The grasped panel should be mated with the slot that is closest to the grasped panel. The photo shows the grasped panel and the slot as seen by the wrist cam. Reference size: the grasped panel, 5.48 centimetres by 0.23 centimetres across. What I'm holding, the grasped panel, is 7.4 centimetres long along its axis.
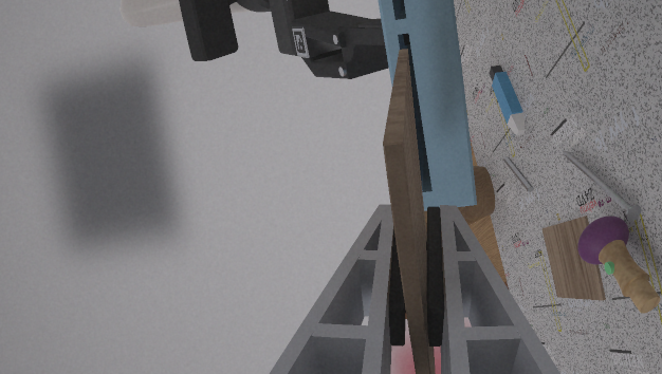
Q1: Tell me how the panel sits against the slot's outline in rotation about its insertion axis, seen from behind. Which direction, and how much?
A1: Clockwise, 3 degrees

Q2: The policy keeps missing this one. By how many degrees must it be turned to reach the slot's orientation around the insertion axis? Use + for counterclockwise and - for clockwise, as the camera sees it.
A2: 3°

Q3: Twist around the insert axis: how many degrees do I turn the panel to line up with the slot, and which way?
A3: 3°, counterclockwise

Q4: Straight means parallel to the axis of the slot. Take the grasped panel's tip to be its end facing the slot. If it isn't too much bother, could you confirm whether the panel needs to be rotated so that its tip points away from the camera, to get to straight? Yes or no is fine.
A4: No

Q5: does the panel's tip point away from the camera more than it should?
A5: yes

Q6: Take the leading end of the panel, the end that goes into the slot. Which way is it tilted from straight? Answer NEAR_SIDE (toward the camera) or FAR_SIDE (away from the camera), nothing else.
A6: FAR_SIDE

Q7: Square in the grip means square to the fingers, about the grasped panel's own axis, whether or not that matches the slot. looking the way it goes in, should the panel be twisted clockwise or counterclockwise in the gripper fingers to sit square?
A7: clockwise

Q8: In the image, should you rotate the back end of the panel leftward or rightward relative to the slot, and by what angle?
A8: Leftward, 2°

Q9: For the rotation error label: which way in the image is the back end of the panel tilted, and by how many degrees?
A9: Right, 2°

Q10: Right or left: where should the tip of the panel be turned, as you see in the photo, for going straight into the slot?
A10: right
